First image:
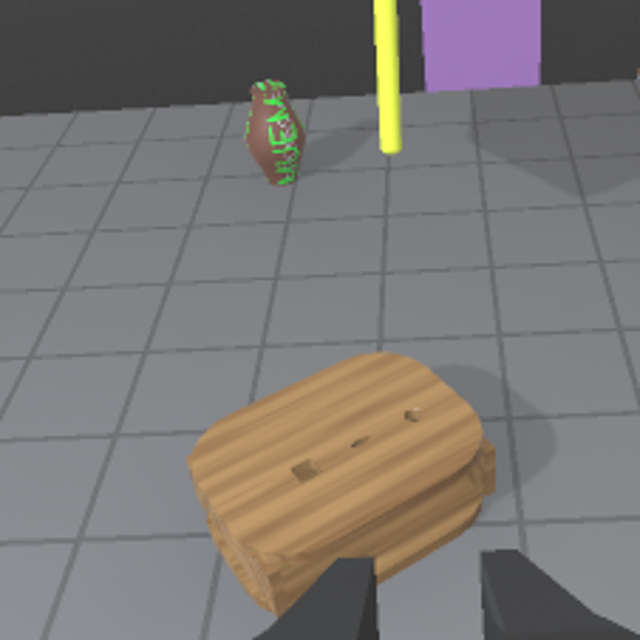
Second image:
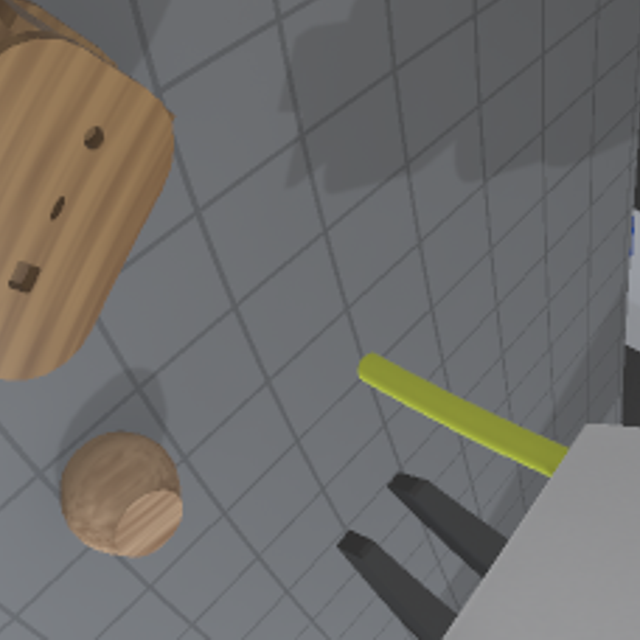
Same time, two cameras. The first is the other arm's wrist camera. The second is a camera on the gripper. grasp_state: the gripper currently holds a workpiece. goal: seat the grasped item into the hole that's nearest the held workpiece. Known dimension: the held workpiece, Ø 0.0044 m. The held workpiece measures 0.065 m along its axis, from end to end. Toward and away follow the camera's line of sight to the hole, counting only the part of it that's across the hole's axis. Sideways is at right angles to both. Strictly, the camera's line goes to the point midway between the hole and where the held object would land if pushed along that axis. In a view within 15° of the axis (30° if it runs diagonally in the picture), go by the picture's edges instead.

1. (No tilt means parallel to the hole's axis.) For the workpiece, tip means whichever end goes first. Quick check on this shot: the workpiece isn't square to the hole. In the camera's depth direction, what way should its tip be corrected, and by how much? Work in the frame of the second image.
Toward the camera, 8°

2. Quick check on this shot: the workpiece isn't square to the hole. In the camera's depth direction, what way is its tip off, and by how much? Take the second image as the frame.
Away from the camera, 8°

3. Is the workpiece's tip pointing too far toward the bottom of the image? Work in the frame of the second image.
Yes

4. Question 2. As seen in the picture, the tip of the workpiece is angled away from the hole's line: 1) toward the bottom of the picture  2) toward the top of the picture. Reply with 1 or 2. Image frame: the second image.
1

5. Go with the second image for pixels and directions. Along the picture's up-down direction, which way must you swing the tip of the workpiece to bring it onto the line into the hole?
Upward
